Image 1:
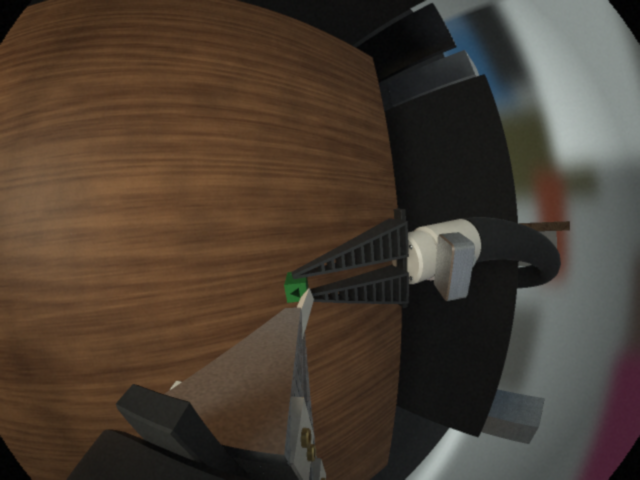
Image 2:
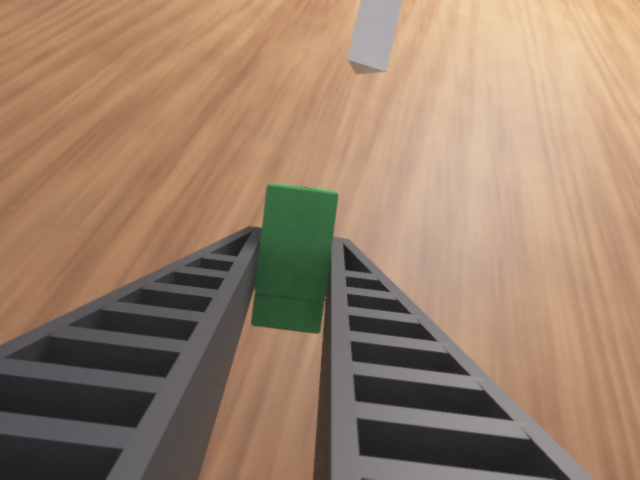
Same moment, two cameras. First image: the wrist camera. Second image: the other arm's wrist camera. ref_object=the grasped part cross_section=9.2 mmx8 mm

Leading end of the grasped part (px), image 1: (308, 294)
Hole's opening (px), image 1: (296, 293)
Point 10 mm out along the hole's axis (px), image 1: (295, 298)
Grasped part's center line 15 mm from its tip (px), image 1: (305, 302)
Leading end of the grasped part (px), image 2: (363, 68)
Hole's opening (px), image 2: (304, 187)
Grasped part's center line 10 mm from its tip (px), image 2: (373, 24)
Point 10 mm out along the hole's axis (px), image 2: (309, 147)
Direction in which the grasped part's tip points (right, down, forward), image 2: [-0.21, 0.98, 0.01]
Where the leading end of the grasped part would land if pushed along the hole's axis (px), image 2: (346, 194)
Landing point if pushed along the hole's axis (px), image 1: (308, 280)
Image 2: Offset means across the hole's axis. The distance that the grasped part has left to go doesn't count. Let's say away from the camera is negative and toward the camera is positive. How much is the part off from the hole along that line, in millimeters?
+11.5 mm
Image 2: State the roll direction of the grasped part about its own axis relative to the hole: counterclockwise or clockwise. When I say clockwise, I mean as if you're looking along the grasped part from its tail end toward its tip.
Counterclockwise
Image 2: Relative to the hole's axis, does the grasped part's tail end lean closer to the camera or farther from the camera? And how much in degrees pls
6 degrees farther
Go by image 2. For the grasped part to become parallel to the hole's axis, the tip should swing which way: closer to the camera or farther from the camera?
Farther
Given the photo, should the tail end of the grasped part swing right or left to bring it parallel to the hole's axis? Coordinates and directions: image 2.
Left
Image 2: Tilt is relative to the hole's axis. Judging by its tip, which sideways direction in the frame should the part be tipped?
Right
